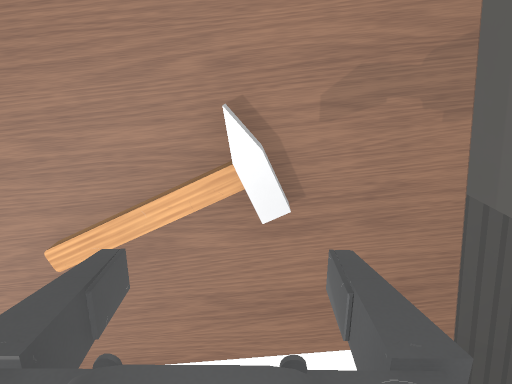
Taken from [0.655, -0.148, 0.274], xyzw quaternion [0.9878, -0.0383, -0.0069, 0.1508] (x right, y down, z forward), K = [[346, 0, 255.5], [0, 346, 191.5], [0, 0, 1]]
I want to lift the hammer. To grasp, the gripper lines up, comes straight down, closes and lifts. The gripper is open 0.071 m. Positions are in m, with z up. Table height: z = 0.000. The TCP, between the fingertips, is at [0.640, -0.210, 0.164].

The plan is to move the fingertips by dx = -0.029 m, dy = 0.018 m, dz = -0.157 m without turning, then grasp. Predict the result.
A finger hits the hammer on the way in.

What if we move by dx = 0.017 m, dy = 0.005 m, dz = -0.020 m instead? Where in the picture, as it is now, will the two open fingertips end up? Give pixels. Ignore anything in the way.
[183, 229] and [358, 230]
